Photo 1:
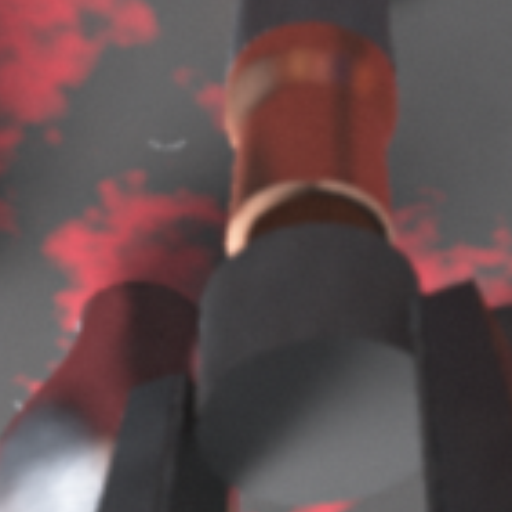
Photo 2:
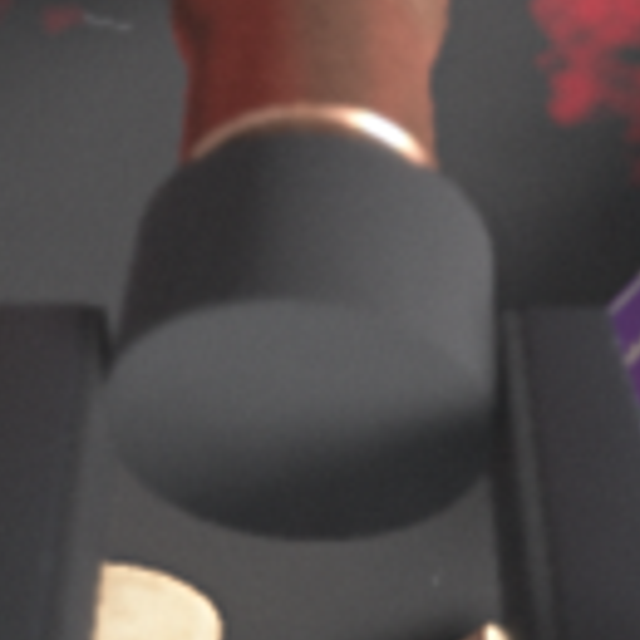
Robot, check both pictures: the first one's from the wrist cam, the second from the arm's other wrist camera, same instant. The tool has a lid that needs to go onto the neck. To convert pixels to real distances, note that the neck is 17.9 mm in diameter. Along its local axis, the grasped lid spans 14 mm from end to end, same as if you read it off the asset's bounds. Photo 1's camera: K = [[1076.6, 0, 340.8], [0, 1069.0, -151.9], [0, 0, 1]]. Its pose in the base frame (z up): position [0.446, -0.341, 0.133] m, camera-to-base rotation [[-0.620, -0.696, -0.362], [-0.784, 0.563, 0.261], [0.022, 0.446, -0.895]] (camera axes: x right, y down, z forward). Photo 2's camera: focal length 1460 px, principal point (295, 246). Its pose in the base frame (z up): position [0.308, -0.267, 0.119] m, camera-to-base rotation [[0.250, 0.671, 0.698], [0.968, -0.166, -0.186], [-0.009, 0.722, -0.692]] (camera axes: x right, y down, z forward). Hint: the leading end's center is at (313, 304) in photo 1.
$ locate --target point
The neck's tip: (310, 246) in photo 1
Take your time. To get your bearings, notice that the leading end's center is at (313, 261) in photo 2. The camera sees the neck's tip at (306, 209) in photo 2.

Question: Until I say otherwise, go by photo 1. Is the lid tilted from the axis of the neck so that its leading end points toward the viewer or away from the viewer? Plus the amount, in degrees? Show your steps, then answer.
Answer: Leading end at (313, 304)
10 mm back along its center line: (319, 389)
If it were straight, that would be at (313, 391)
The difference has a component of 1.6 px toward the viewer
At about 7.04 px/mm, that's 1.6 / 7.04 = 0.2 mm
Its back end leans asin(0.2 / 10) = 1° that way, so its leading end points away from the viewer
Final answer: 1 degree away
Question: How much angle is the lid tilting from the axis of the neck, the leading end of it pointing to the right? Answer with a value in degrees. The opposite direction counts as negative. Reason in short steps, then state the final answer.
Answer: Leading end at (313, 304)
10 mm back along its center line: (319, 389)
If it were straight, that would be at (313, 391)
The difference has a component of 6.7 px to the right
At about 10.59 px/mm, that's 6.7 / 10.59 = 0.6 mm
Its back end leans asin(0.6 / 10) = 3° that way, so its leading end points to the left
Final answer: -3
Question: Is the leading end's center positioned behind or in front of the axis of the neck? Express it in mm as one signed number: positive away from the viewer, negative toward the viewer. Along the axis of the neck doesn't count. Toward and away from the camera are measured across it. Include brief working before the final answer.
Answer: Photo 1: leading end at (313, 304), neck at (310, 246)
Photo 2: leading end at (313, 261), neck at (306, 209)
Let g be the gap along the axis, d the offset away from photo 1's camera, and s the offset to the right in photo 1
s ≈ 0.2 mm
In photo 1 it looks 5.7 mm out along the axis: 0.73 g + 0.68 d = 5.7
In photo 2 it looks 3.3 mm out along the axis: 0.7 g - 0.64 d - 0.3 s = 3.3
Solving: g = 6.3 mm, d = 1.6 mm
Final answer: 1.6
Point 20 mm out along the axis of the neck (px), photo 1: (310, 416)
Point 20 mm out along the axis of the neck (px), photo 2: (305, 449)
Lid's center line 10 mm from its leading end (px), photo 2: (301, 382)
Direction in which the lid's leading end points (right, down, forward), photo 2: [0.08, -0.72, 0.69]
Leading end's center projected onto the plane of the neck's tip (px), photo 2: (313, 193)
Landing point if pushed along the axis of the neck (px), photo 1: (313, 256)
